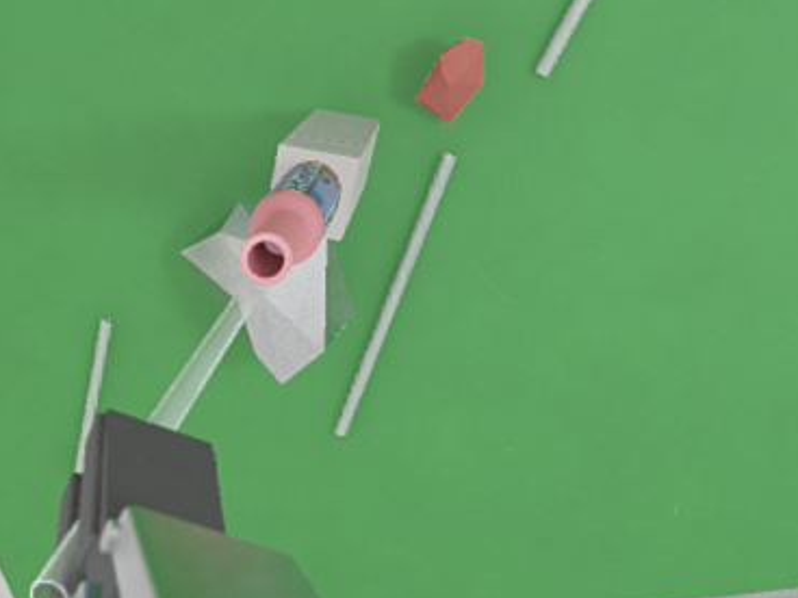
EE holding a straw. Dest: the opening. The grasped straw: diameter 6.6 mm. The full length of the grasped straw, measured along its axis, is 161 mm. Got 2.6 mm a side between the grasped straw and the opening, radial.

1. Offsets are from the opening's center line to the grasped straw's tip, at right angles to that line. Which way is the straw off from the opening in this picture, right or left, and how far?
Left, 5.0 mm
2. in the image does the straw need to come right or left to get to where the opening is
right
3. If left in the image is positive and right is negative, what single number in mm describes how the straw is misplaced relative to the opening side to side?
+5.0 mm
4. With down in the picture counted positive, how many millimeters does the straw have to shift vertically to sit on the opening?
-11.6 mm
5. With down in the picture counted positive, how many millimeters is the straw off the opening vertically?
11.6 mm
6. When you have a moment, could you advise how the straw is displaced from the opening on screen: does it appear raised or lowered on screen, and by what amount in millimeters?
Lowered, 11.6 mm
